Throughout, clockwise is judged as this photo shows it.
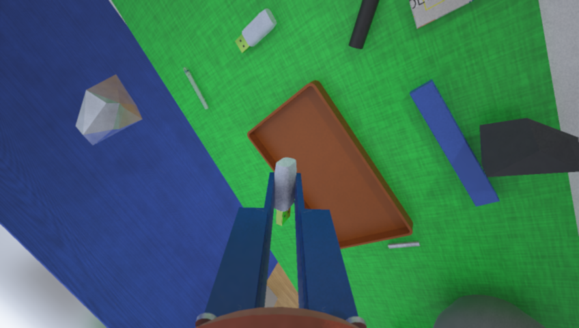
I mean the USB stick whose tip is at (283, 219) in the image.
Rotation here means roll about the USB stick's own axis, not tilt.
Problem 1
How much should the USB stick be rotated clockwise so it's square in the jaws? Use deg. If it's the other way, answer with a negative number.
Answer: -27
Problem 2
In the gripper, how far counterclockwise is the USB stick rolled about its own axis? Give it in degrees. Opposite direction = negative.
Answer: -27
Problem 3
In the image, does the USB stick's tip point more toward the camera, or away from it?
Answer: Away
